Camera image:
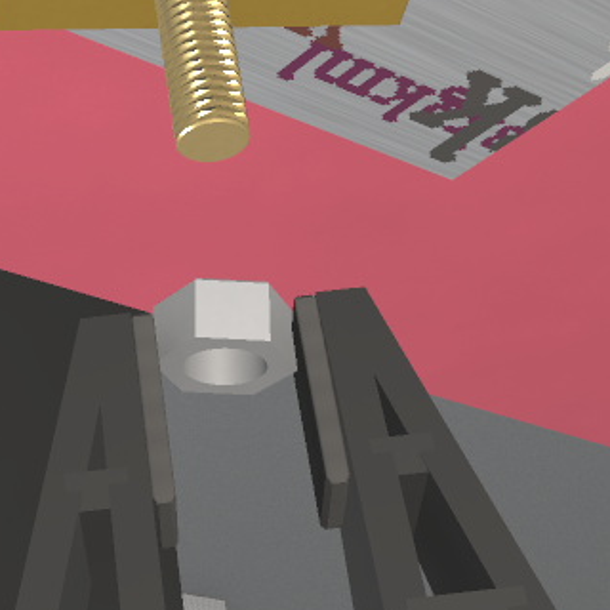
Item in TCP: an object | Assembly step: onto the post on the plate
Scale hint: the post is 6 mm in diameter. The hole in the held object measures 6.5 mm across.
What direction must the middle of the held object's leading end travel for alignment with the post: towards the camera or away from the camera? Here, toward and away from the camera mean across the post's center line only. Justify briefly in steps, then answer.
Leading end at (224, 307), post at (213, 142)
Gap along the axis ≈ 9.3 mm
Pushed straight on, it lands at (209, 205)
Its miss has a component of 62.0 px away from the camera
Scale that way ≈ 6.76 px/mm
Offset = 62.0 / 6.76 = 9.2 mm
Final answer: towards
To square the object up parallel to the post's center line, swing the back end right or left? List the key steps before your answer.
Leading end at (224, 307)
10 mm back along its center line: (225, 427)
If it were straight, that would be at (242, 425)
The difference has a component of 16.5 px left
At about 13.44 px/mm, that's 16.5 / 13.44 = 1.2 mm
Its back end leans asin(1.2 / 10) = 7° that way, so its leading end points right
Final answer: right
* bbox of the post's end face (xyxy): [175, 120, 250, 163]
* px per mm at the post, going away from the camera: 7.2
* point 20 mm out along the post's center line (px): (250, 380)
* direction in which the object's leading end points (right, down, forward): [0.02, -0.83, 0.55]
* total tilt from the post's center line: 7 degrees
